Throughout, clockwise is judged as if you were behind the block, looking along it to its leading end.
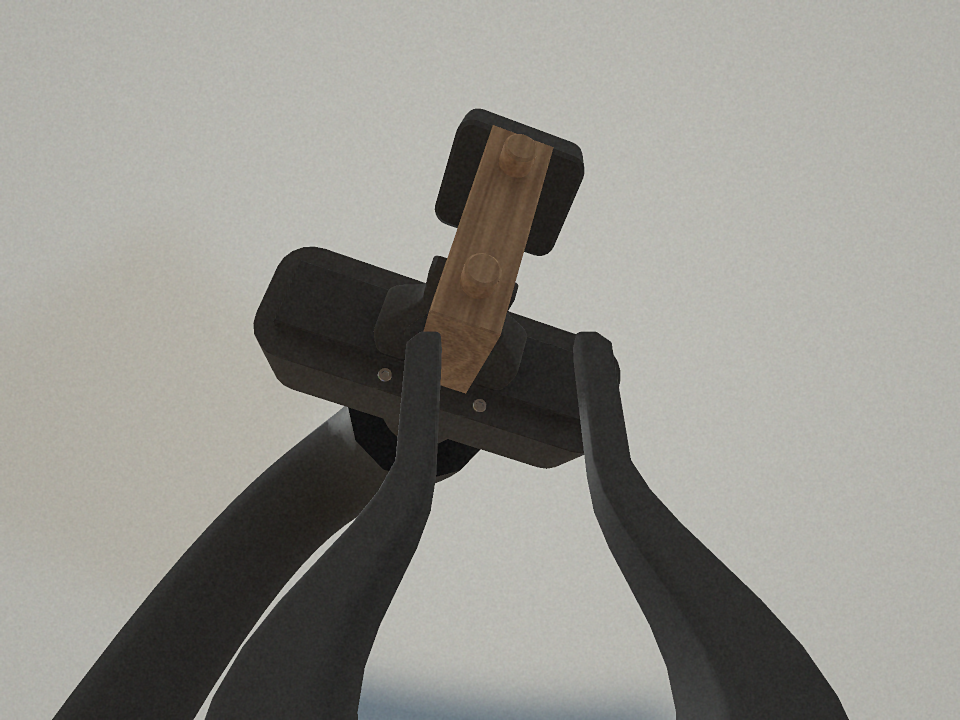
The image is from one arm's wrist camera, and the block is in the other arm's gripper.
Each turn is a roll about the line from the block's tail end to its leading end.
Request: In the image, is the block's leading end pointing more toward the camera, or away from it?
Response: Toward
